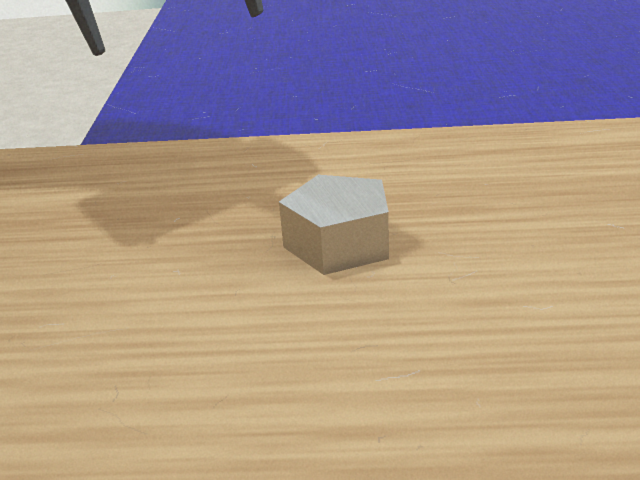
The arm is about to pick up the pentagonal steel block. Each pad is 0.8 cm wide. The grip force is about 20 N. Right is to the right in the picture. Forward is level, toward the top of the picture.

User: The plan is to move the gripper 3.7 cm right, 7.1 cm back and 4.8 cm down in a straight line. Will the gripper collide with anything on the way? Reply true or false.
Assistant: false
